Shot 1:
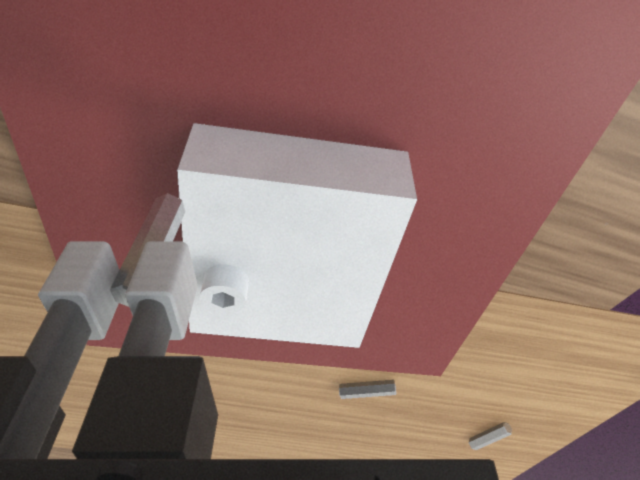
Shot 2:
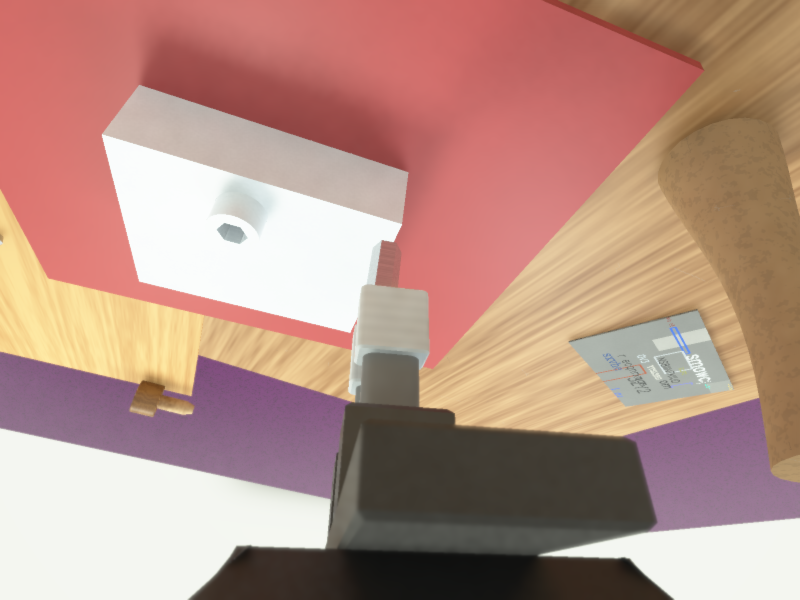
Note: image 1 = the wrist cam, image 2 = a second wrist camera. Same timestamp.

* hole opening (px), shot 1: (222,300)
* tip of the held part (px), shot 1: (171,203)
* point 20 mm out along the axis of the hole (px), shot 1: (212,355)
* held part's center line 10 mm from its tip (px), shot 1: (158,231)
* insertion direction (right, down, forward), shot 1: [0.01, -0.72, 0.69]
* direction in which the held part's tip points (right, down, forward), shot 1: [0.10, -0.72, 0.69]
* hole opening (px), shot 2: (232,233)
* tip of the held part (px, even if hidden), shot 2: (387,249)
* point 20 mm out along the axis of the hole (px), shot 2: (208,292)
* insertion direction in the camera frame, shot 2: [0.09, -0.82, 0.57]
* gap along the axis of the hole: 1 mm
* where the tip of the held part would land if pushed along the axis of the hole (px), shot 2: (387,245)
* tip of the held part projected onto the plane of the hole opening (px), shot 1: (172,200)
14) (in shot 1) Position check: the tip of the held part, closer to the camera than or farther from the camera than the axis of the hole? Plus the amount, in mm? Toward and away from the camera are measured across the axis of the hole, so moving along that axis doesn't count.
closer, 38 mm
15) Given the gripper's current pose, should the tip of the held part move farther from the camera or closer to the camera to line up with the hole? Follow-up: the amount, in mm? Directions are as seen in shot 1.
farther, 38 mm
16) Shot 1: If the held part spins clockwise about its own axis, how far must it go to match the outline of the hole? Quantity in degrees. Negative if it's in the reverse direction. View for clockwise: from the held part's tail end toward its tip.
9
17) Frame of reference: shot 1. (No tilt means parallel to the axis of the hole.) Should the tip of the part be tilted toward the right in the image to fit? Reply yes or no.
no
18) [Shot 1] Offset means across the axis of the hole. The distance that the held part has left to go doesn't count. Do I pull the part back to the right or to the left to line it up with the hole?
right
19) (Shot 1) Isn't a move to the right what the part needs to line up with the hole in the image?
Yes
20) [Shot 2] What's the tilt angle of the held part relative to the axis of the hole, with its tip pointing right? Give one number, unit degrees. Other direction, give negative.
1
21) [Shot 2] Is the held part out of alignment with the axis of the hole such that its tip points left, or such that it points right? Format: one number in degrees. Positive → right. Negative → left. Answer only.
1
